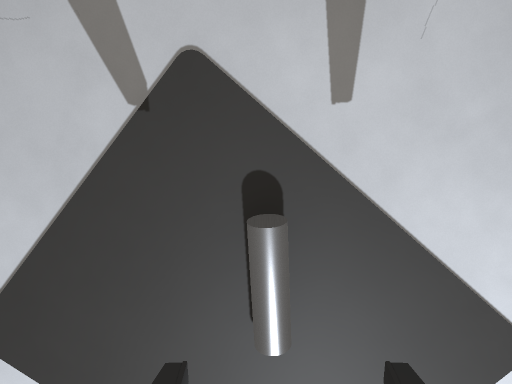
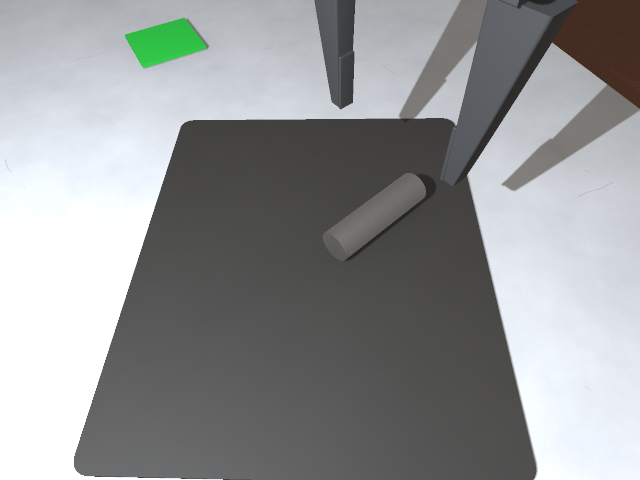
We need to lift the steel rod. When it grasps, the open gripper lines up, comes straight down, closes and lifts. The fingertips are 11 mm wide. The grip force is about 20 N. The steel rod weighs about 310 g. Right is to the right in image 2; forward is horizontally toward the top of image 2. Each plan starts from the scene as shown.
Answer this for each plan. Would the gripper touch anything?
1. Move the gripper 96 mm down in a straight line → Yes.
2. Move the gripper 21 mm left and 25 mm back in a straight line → No.
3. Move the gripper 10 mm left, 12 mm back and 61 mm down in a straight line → No.
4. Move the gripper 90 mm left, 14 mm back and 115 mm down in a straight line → Yes.
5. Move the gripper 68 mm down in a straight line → No.
